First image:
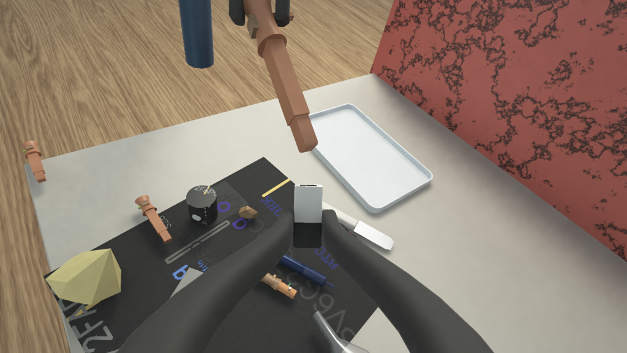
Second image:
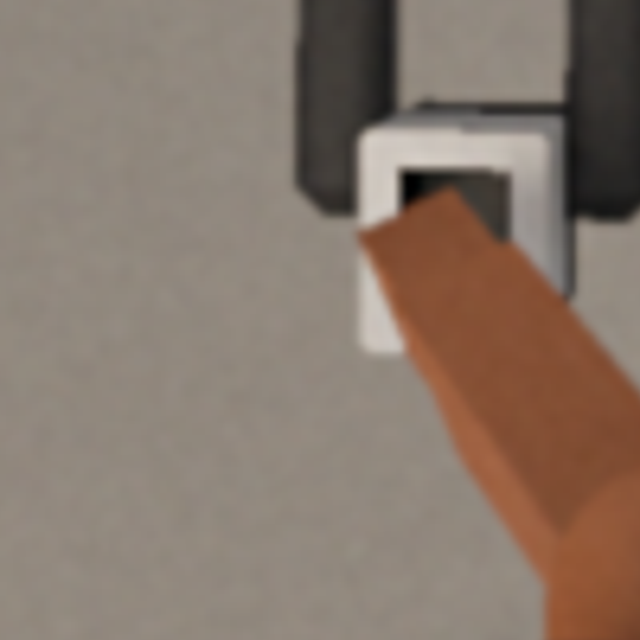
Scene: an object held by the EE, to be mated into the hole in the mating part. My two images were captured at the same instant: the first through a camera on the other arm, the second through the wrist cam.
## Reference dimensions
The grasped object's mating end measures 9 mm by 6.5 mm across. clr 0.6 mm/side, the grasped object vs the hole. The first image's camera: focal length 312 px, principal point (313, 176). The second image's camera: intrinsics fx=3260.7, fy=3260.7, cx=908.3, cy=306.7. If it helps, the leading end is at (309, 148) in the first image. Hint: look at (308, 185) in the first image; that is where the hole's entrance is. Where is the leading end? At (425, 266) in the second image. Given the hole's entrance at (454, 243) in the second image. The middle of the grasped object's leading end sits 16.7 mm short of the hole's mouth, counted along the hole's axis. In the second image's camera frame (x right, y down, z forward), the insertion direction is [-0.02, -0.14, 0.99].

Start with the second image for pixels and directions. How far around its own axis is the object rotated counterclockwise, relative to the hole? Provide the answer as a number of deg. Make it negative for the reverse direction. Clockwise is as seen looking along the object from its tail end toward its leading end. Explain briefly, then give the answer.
Across its leading end, its midline runs from (382, 285) to (467, 247)
Matched to the hole, that would run from (379, 269) to (470, 263)
So it's rolled about 22° counterclockwise
Answer: 22

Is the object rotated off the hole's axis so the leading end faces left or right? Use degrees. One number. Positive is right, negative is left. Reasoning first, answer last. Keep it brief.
Leading end at (425, 266)
30 mm back along its center line: (557, 445)
If it were straight, that would be at (355, 338)
The difference has a component of 194.4 px right
At about 18.75 px/mm, that's 194.4 / 18.75 = 10.4 mm
Its tail end leans asin(10.4 / 30) = 20° that way, so its leading end points left
Answer: -20

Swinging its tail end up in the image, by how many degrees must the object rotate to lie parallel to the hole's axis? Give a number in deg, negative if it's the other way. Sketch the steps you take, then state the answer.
Leading end at (425, 266)
30 mm back along its center line: (557, 445)
If it were straight, that would be at (355, 338)
The difference has a component of 115.4 px down in the image
At about 18.45 px/mm, that's 115.4 / 18.45 = 6.3 mm
Its tail end leans asin(6.3 / 30) = 12° that way, so its leading end points up in the image
Answer: 12

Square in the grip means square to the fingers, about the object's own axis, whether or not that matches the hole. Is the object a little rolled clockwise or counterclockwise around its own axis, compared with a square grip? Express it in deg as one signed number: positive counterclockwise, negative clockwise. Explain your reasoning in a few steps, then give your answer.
Across its leading end, its midline runs from (382, 285) to (467, 247)
Square in the fingers, that would run from (379, 271) to (470, 262)
So it's rolled about 20° counterclockwise
Answer: 20
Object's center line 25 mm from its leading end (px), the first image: (291, 100)
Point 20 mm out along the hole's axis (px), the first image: (309, 141)
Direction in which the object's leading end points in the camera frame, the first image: [0.33, 0.93, -0.16]
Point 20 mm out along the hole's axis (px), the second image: (416, 282)
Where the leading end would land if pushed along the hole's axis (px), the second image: (455, 234)
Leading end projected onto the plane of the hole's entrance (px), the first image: (308, 185)
